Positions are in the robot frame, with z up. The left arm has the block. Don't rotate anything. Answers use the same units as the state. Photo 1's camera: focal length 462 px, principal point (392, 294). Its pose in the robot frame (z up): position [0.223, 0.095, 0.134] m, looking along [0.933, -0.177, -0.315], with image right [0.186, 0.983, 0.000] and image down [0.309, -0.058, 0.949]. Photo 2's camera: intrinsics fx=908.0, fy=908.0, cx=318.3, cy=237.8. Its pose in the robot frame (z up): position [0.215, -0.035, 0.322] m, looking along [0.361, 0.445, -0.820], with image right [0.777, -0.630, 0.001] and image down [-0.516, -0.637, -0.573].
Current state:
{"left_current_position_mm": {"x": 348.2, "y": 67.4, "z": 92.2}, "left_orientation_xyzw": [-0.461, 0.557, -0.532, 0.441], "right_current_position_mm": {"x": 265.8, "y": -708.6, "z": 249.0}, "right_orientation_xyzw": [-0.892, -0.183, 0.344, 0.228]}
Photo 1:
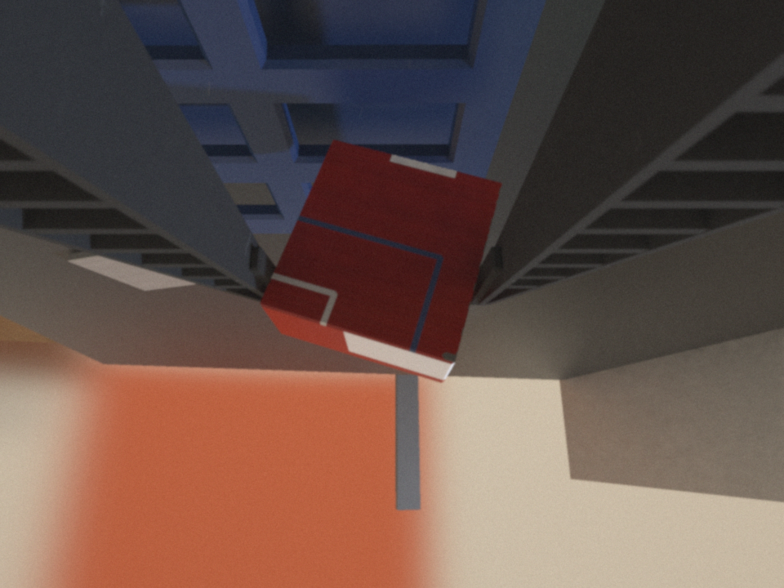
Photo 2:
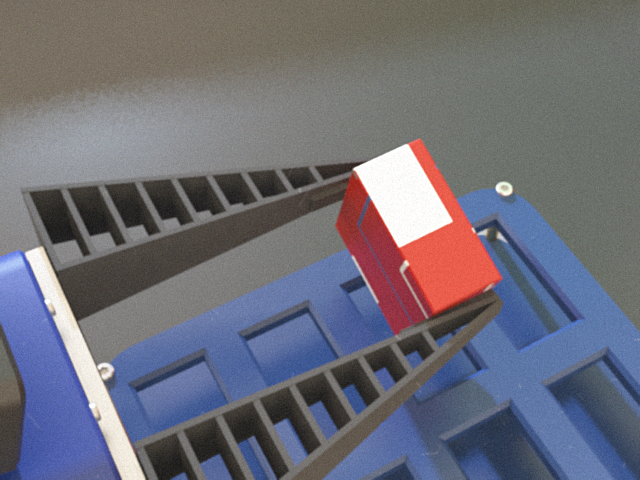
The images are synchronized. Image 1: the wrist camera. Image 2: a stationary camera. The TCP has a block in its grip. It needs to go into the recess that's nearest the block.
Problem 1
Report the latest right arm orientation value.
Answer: [-0.892, -0.183, 0.344, 0.228]
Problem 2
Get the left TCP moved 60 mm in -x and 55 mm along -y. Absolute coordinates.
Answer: {"x": 288.2, "y": 12.4, "z": 92.2}
